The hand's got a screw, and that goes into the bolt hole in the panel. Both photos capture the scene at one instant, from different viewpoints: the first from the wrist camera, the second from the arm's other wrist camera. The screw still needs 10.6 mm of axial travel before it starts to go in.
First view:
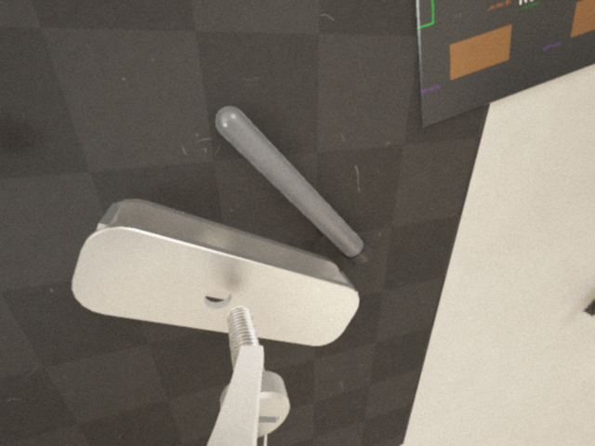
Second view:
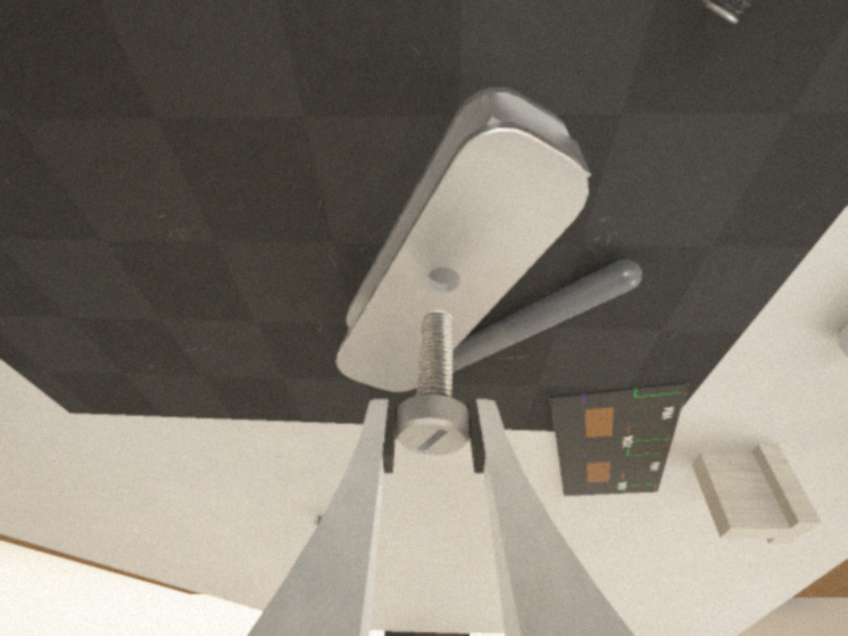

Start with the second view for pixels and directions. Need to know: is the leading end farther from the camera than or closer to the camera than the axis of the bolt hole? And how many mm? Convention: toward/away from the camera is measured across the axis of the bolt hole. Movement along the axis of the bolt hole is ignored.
Farther, 7.5 mm
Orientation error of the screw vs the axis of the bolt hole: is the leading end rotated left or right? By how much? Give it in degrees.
0°
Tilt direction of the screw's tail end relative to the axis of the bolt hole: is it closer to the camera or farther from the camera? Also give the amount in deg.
0°
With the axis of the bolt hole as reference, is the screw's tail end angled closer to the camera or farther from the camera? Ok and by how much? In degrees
0°
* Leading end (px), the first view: [239, 314]
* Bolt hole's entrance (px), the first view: [218, 298]
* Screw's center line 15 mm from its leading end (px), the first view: [244, 344]
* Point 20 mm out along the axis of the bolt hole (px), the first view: [221, 334]
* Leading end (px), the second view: [437, 319]
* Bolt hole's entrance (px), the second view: [443, 280]
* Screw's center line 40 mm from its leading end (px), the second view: [432, 434]
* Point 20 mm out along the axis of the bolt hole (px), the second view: [441, 326]
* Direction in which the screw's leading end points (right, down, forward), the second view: [0.06, -0.73, 0.68]
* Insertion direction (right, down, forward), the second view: [0.06, -0.73, 0.68]
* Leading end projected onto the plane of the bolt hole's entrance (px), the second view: [438, 296]
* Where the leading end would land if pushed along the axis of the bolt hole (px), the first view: [236, 297]
